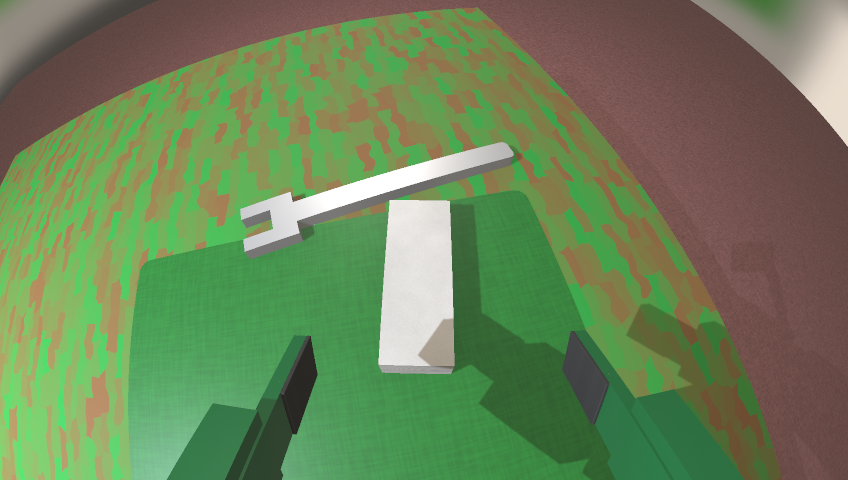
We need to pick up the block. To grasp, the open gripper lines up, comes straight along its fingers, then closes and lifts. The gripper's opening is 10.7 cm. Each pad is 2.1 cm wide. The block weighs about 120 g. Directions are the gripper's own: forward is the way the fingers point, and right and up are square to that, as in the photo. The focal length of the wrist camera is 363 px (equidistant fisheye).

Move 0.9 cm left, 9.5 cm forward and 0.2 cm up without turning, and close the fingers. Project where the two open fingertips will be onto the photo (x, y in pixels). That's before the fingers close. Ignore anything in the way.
[337, 266] and [501, 265]

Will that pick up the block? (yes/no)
yes

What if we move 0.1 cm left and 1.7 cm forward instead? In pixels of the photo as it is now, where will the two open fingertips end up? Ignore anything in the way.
[320, 334] and [550, 330]

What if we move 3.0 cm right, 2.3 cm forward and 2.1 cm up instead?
[388, 288] and [611, 283]

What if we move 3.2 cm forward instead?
[330, 317] and [543, 314]

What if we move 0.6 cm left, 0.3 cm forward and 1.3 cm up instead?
[296, 324] and [555, 321]
